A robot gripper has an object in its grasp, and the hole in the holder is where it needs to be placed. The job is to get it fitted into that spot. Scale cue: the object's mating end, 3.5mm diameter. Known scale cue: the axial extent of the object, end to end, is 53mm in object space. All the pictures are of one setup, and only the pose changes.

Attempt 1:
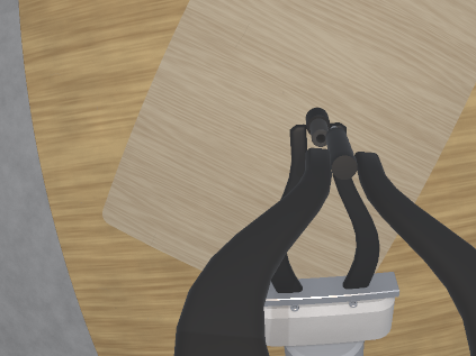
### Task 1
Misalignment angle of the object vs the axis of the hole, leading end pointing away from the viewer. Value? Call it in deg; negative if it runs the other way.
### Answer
8
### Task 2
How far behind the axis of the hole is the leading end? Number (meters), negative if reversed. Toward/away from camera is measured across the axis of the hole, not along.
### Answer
-0.003
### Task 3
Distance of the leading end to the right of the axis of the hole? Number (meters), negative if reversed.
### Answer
0.006
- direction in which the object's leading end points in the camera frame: [-0.01, -0.22, 0.98]
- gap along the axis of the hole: 0.000 m

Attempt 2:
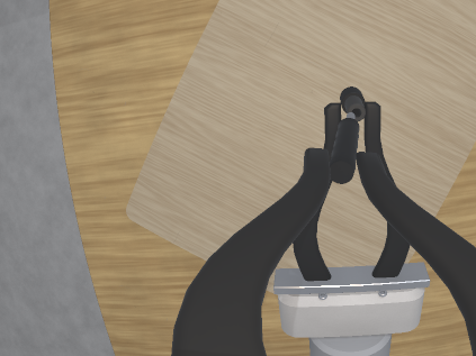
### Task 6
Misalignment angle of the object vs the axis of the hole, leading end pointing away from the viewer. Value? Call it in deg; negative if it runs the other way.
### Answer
0
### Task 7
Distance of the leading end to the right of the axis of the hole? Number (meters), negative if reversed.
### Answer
-0.003
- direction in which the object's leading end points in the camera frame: [0.14, -0.36, 0.92]
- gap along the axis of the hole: 0.003 m

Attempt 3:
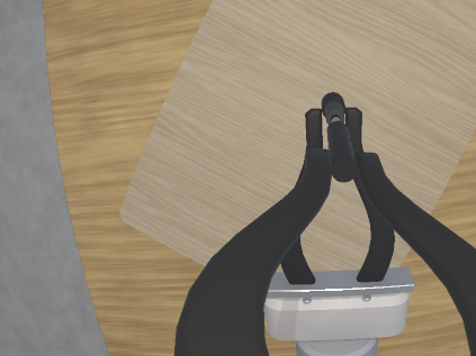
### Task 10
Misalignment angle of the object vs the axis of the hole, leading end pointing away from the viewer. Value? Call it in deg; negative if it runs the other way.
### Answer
0
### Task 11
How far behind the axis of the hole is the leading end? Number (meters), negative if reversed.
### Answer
0.000
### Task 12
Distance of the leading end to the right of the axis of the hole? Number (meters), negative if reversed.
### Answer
0.000
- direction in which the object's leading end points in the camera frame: [0.01, -0.31, 0.95]
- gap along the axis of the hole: 0.003 m

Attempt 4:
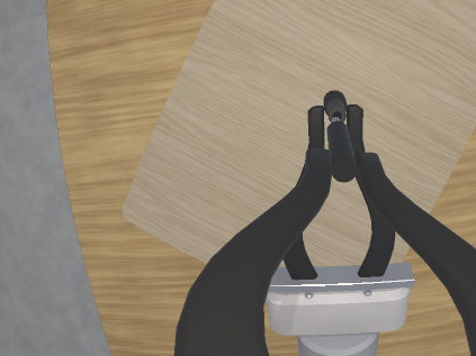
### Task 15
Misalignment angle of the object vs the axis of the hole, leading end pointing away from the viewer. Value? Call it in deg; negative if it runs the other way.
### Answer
0
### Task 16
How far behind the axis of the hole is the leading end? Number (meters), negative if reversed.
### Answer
0.000
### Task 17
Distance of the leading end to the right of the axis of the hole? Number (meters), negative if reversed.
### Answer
-0.001
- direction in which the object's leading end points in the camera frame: [0.01, -0.31, 0.95]
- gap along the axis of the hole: 0.008 m

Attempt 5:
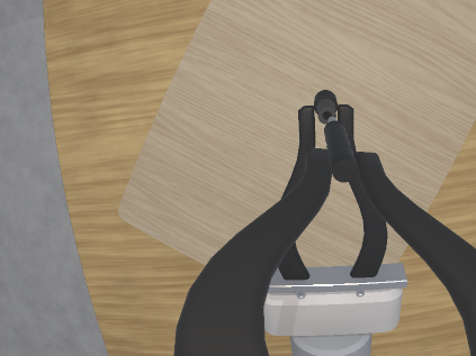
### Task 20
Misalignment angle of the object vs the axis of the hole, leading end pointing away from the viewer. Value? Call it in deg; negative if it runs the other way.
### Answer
-1
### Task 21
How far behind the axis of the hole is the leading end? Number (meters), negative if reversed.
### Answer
0.000
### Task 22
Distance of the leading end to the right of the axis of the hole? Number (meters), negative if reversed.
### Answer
0.002
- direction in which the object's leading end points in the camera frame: [-0.02, -0.31, 0.95]
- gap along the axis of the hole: 0.007 m

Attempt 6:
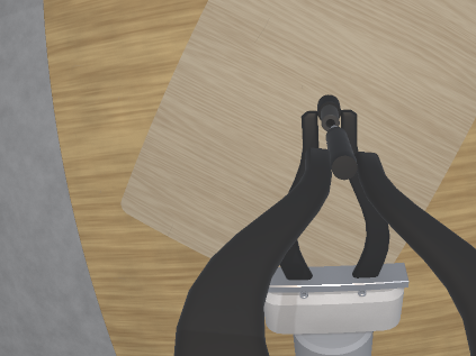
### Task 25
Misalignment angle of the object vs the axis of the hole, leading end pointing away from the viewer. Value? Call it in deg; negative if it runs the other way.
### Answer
7
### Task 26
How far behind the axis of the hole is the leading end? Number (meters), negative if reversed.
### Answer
0.001
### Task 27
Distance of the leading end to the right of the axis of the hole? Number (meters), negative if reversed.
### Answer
0.001
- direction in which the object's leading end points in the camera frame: [0.00, -0.23, 0.97]
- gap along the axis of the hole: 0.006 m

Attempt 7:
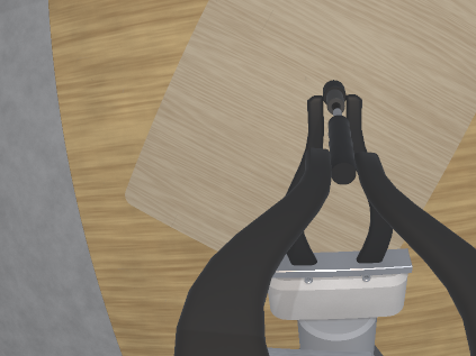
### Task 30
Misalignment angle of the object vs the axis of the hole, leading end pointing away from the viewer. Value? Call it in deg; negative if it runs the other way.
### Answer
-3
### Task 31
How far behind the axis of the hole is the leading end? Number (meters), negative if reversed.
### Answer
-0.001
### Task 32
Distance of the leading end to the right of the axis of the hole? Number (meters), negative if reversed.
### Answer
0.000
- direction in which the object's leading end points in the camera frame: [0.02, -0.40, 0.92]
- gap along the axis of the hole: 0.011 m

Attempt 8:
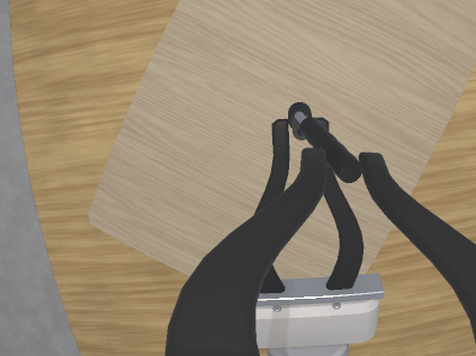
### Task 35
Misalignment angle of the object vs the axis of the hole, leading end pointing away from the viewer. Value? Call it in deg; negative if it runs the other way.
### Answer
-5
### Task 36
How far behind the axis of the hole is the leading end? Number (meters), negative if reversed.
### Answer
-0.007
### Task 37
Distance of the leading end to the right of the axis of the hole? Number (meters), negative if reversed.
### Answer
-0.001
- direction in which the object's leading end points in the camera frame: [-0.33, -0.36, 0.87]
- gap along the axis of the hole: 0.001 m
